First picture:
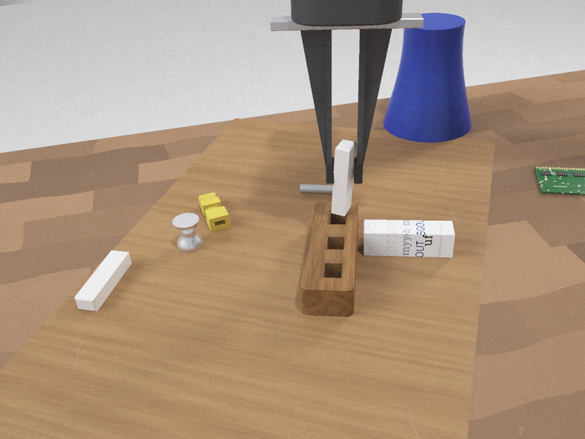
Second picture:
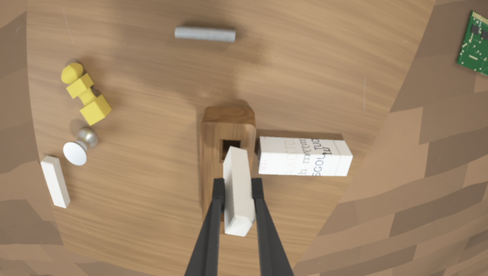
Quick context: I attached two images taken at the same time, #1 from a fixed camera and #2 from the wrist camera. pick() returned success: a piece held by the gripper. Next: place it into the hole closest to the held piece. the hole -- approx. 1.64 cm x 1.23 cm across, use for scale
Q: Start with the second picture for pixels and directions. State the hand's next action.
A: Tilt the piece's rear end 4 deg left, pivoting on its leading end. Turn it 16 deg counterclockwise, as seen from its rear end. Move the piece 2.4 mm left and 0.7 mm to the far side. Then slide it straight in.
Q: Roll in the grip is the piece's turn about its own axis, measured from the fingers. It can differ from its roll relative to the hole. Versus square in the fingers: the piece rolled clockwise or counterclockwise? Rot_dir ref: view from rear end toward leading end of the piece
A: Clockwise
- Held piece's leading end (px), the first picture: (341,210)
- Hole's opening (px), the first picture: (338,217)
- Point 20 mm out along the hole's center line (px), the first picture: (337,195)
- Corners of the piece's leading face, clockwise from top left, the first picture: (338,204), (349,207), (343,216), (332,213)
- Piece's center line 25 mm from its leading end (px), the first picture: (343,183)
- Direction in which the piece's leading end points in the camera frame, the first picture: [-0.01, 0.81, 0.59]
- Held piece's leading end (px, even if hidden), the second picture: (234,156)
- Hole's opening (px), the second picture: (231,152)
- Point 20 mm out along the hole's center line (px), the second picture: (230,170)
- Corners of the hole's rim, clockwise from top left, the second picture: (222,141), (241,142), (239,162), (221,161)
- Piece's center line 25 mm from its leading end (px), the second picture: (236,182)
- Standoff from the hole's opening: 5.8 mm
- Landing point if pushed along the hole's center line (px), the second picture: (234,151)
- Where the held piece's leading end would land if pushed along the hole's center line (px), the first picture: (341,216)
